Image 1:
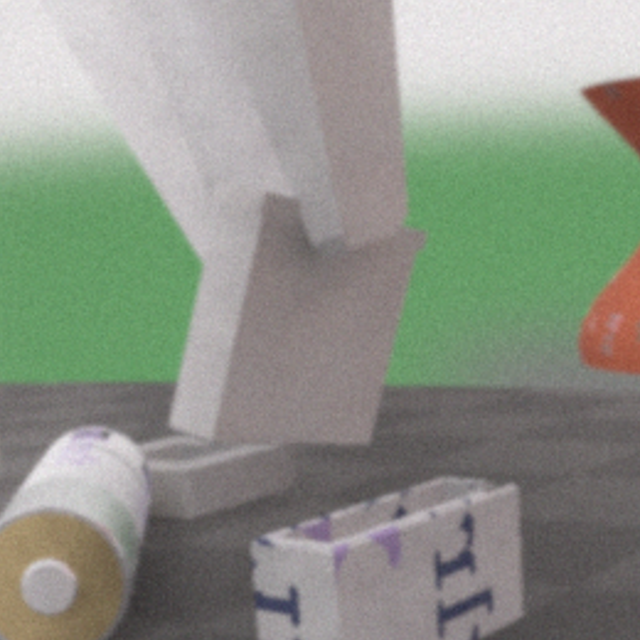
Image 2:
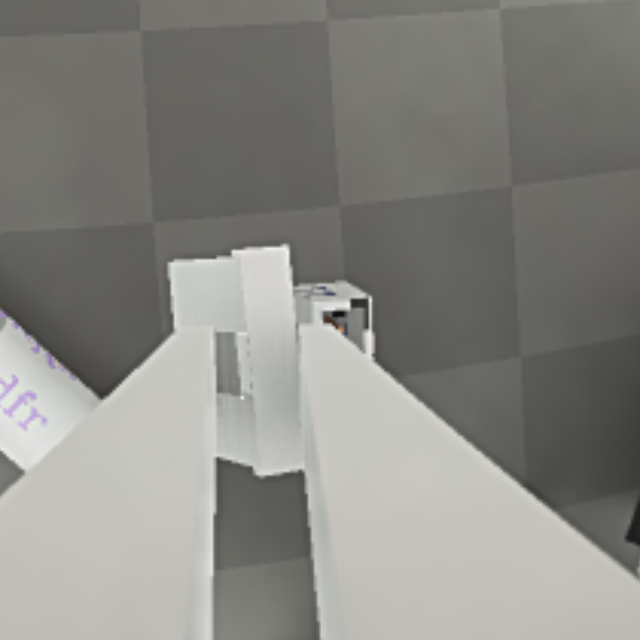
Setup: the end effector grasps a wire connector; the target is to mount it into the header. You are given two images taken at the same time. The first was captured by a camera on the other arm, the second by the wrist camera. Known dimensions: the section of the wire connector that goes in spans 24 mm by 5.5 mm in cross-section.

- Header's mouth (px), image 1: [393, 508]
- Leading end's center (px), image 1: [274, 438]
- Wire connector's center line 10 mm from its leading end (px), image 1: [297, 338]
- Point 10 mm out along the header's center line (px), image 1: [387, 389]
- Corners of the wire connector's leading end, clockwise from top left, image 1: [168, 428], [327, 432], [368, 447], [210, 444]
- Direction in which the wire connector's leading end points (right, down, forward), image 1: [-0.24, 0.94, 0.25]
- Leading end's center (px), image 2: [196, 353]
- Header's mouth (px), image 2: [345, 395]
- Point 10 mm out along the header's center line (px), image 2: [368, 415]
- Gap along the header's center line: 3.7 mm
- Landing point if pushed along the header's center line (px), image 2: [191, 346]
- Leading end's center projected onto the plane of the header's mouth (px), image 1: [277, 475]

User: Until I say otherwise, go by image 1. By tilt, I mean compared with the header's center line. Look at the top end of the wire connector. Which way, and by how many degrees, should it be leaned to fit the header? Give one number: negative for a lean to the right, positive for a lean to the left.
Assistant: +17°

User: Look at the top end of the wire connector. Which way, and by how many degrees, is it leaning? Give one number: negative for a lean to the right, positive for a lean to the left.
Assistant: -17°

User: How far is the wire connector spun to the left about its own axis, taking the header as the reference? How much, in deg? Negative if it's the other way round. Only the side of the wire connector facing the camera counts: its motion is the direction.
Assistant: 0

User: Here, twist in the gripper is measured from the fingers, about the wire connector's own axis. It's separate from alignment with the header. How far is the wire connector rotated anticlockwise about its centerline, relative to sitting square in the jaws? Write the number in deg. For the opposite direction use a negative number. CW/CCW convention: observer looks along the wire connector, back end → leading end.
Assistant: +4

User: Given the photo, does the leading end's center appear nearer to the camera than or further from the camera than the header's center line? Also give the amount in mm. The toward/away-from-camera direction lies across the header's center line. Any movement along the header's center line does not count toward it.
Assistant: Further, 19.6 mm

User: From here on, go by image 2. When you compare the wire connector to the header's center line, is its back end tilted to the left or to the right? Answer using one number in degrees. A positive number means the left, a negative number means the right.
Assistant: -13

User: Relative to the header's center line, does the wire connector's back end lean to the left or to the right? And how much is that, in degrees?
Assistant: Right, 13 degrees

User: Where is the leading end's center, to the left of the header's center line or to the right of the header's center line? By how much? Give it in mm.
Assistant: Left, 20.7 mm
